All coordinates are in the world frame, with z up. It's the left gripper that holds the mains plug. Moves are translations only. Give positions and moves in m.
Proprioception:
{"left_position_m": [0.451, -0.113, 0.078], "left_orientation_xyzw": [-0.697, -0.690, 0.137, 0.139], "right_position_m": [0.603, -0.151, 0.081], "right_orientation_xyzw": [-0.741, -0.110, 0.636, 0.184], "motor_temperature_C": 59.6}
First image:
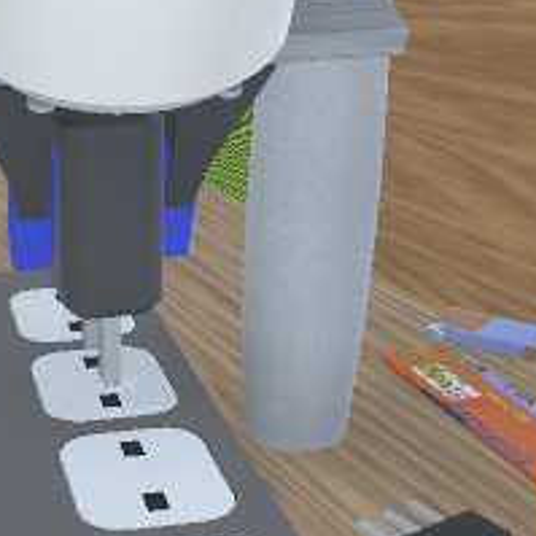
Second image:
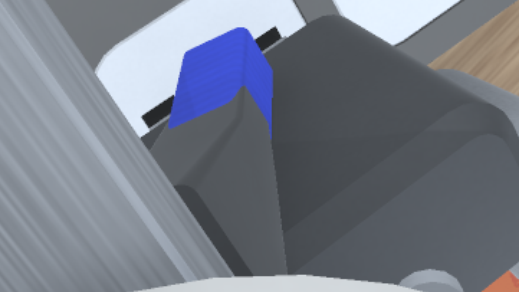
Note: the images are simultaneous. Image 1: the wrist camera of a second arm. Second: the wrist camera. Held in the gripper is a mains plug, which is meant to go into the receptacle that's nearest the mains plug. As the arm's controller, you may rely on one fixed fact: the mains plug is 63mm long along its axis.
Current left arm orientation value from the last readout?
[-0.697, -0.690, 0.137, 0.139]
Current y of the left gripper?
-0.113 m
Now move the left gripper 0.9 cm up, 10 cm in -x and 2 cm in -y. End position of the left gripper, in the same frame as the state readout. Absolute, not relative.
[0.351, -0.133, 0.087]
